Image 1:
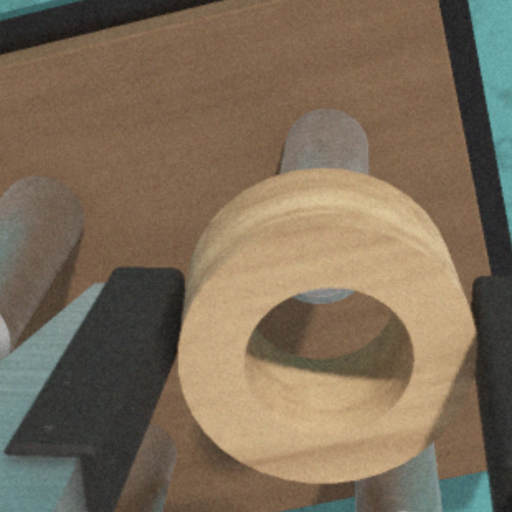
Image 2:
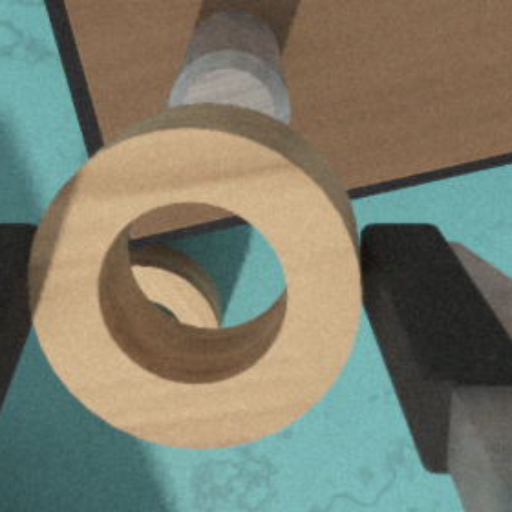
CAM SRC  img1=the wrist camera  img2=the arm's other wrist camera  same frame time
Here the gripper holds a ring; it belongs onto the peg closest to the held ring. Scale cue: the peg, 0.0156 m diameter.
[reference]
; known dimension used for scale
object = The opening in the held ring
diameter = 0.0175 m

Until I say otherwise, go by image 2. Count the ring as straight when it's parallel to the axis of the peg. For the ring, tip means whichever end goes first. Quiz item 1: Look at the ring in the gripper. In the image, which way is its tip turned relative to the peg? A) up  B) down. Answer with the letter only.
B
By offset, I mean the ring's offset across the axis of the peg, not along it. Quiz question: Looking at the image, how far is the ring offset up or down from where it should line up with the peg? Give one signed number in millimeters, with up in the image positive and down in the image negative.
-8.6 mm
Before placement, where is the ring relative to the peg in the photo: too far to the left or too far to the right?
It's too far to the left.
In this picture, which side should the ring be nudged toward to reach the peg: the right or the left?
It should be nudged toward the right.
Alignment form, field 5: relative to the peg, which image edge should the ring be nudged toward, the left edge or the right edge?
Right edge
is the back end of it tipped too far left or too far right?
left
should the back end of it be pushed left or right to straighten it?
right
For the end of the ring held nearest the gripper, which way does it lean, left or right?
left
